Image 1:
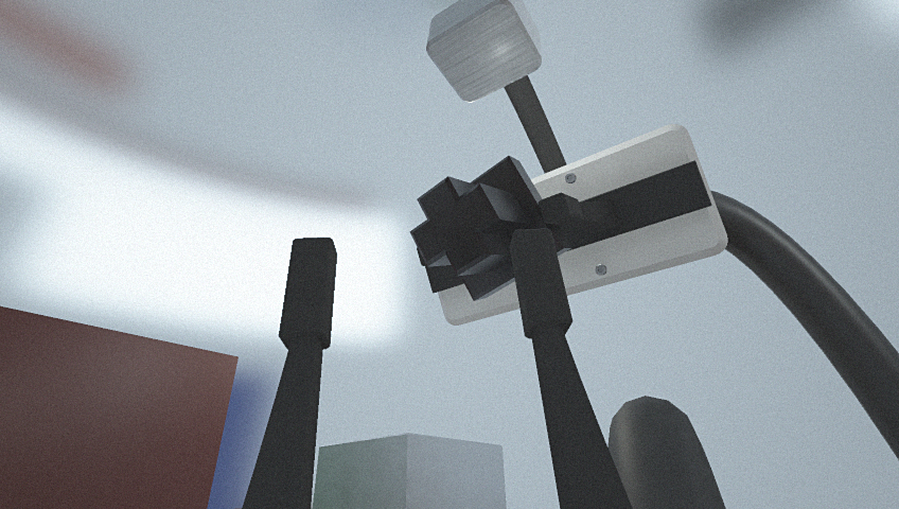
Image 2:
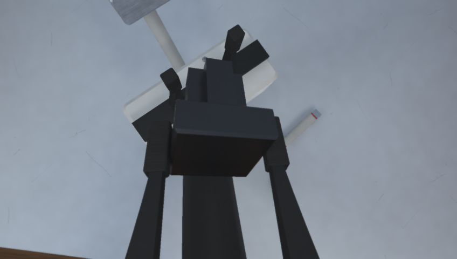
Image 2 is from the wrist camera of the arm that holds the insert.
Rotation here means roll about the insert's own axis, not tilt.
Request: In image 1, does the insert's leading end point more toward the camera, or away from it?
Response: toward
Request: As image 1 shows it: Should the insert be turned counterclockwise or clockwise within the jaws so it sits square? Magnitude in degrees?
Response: 13 degrees clockwise
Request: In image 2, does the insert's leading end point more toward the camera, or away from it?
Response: away
